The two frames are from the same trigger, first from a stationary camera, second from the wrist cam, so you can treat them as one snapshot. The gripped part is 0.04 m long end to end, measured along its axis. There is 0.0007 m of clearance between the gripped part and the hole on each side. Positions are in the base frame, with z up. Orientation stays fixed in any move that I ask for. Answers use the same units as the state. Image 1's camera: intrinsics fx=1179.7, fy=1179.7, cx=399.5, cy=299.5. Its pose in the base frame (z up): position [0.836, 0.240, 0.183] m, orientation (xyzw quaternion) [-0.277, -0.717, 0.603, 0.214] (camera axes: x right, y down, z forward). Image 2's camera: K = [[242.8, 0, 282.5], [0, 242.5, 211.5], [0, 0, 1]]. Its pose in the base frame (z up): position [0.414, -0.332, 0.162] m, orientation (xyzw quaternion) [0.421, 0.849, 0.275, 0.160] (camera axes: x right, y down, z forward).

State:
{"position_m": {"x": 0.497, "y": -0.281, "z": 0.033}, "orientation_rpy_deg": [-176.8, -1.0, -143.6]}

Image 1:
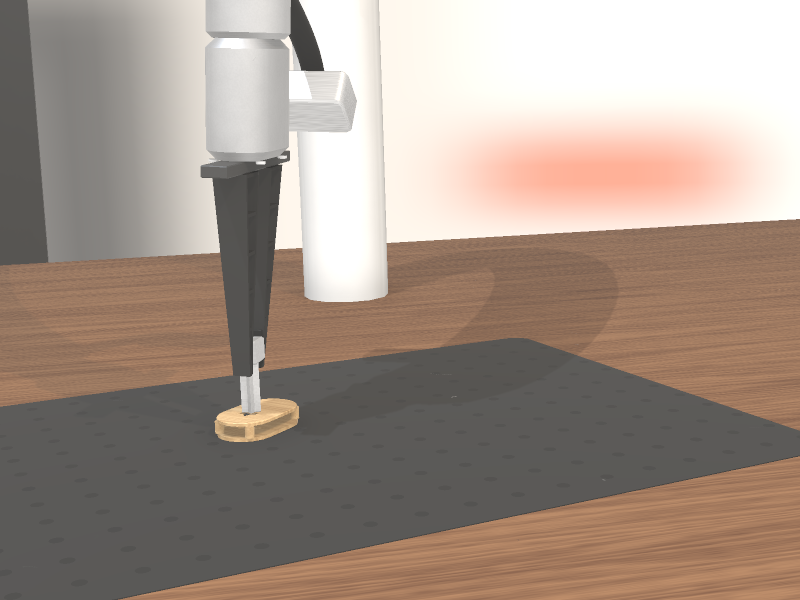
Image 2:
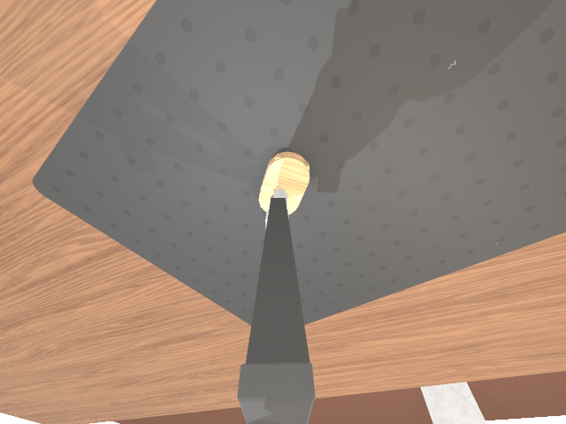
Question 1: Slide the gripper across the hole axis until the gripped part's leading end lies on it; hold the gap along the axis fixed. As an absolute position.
{"x": 0.499, "y": -0.281, "z": 0.033}
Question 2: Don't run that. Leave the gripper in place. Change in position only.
{"x": 0.000, "y": 0.000, "z": 0.000}
